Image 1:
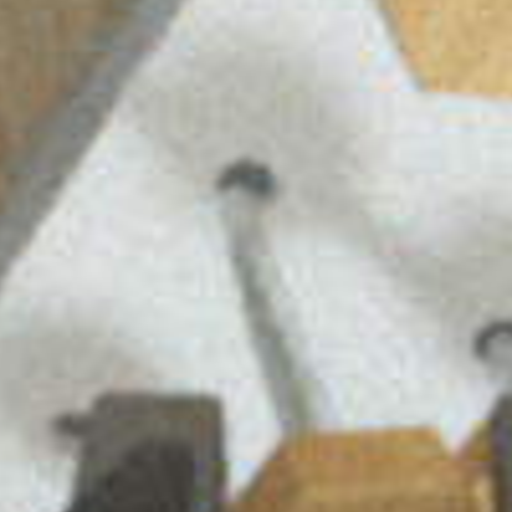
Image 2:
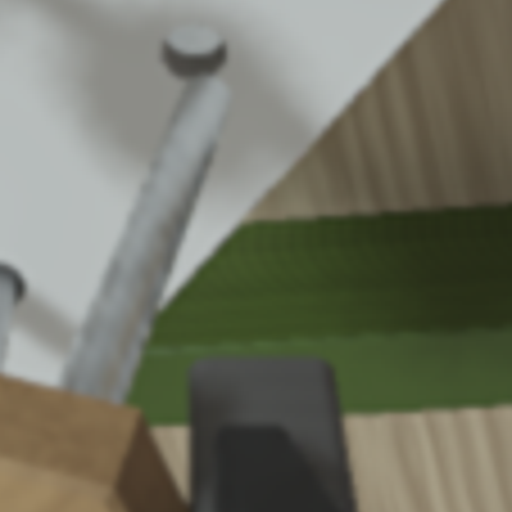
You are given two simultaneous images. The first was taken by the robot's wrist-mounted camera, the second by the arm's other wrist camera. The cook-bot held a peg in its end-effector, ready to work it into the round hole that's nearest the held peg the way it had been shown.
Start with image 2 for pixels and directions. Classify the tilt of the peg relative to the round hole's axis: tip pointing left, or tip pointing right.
Right

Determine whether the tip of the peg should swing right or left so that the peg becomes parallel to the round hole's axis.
Left

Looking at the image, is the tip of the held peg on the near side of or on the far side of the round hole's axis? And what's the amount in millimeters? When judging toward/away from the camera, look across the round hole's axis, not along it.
0.5 mm to the far side

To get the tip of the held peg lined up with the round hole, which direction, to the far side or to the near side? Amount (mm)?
0.5 mm to the near side

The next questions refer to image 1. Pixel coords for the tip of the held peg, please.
(230, 206)

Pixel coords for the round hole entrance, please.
(246, 188)

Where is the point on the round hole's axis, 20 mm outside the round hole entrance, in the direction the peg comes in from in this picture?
(238, 288)

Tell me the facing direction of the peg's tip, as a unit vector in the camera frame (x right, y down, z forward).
[-0.24, -0.49, 0.84]

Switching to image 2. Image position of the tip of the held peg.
(207, 95)

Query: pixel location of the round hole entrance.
(193, 53)

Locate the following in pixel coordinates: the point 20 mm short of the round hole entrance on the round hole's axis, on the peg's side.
(190, 214)

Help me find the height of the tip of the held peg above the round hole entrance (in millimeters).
5.1

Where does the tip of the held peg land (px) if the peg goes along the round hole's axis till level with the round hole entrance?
(208, 58)

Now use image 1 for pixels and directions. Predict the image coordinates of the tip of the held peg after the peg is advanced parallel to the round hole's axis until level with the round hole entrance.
(232, 184)

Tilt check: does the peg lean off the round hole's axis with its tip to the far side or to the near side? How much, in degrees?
4° to the near side

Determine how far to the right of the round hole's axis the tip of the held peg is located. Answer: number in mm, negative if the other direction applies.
-1.2

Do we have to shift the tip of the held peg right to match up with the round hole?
Yes

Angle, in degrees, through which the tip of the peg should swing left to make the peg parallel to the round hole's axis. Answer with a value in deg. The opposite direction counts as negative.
-12

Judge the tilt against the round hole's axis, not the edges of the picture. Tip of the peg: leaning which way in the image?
Left
